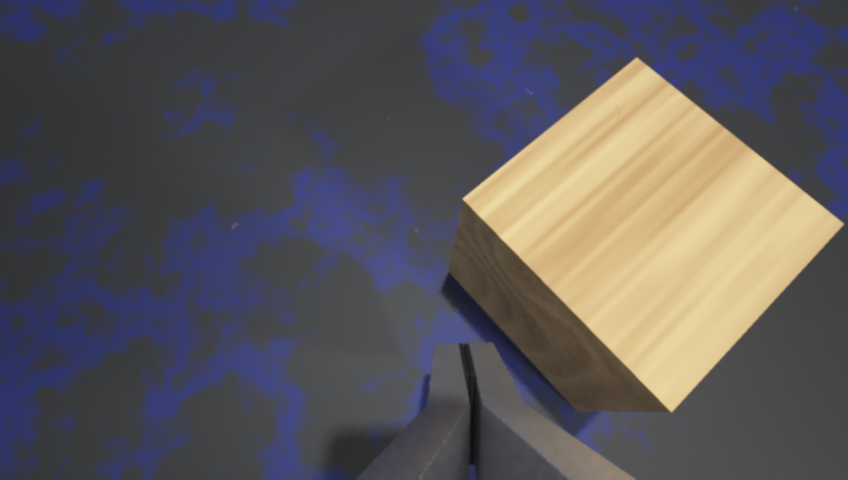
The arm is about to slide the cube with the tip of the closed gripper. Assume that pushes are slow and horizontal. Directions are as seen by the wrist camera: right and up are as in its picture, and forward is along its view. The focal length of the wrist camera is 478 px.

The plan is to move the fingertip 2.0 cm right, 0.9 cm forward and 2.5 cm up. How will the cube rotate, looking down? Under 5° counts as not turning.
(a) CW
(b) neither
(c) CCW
a

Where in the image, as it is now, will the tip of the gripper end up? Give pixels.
(536, 275)

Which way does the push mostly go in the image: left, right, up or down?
up

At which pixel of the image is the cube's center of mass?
(603, 252)

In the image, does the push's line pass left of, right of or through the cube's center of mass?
Left of it

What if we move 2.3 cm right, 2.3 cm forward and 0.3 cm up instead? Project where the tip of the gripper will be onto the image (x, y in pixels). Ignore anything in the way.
(535, 349)

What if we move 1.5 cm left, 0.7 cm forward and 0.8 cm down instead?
(403, 409)

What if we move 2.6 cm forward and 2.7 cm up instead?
(455, 266)

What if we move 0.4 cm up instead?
(463, 368)

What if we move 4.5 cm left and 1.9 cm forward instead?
(297, 364)
